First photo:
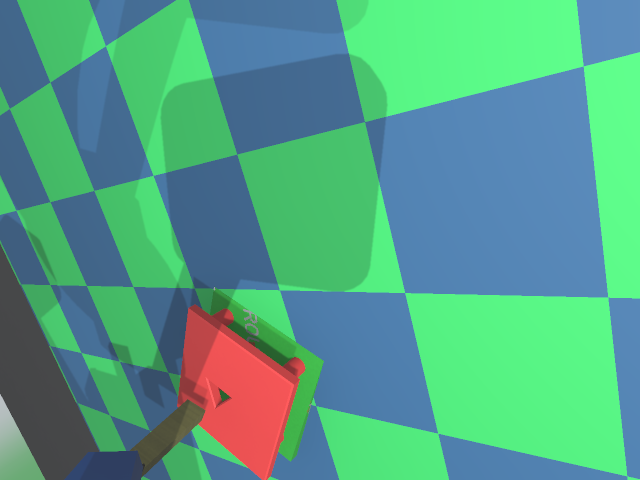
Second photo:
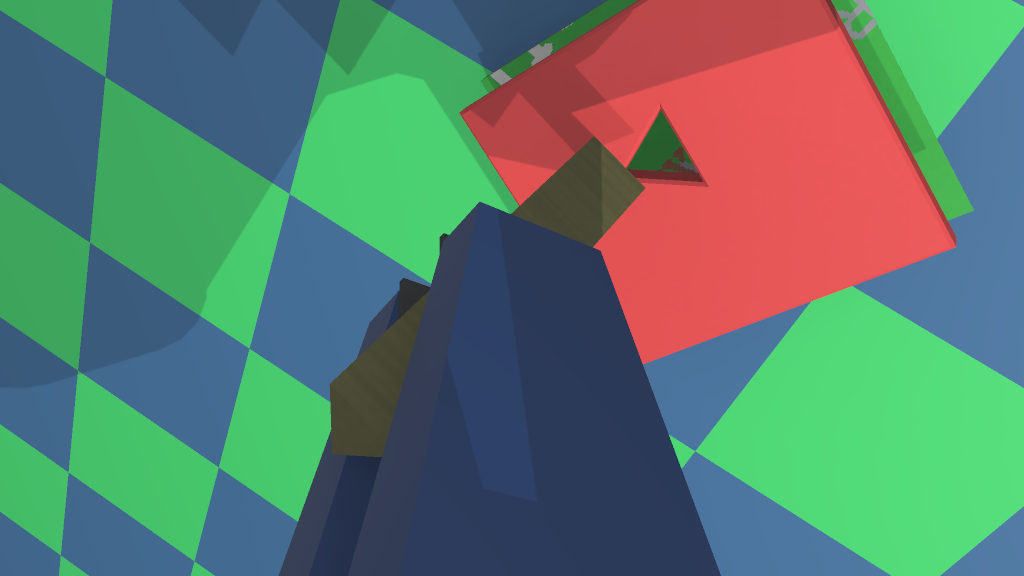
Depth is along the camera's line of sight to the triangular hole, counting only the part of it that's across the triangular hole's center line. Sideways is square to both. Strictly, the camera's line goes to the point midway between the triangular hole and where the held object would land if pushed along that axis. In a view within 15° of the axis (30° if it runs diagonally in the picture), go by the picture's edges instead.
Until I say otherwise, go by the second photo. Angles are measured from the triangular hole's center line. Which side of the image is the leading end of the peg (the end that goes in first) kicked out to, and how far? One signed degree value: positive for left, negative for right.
-8°
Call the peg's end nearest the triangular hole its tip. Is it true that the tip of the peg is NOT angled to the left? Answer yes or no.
yes
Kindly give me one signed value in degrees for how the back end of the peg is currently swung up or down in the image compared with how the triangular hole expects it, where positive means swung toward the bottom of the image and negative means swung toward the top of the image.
+6°
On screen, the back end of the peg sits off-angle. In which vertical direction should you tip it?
Up
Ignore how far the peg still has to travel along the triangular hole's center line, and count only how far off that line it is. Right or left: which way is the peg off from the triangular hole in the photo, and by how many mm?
Left, 4.5 mm
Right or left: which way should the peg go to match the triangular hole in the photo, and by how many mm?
Right, 4.5 mm
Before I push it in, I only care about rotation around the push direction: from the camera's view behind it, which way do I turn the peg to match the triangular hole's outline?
Clockwise
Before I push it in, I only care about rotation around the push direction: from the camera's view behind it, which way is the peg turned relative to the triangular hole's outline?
Counterclockwise
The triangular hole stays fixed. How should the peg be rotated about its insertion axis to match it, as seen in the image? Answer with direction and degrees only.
clockwise 16 degrees
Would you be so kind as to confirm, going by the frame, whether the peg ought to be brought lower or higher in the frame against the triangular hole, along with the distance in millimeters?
Higher, 0.7 mm
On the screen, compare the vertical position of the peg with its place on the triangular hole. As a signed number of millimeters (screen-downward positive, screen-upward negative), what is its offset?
+0.7 mm
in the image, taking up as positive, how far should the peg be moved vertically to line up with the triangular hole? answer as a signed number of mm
+0.7 mm
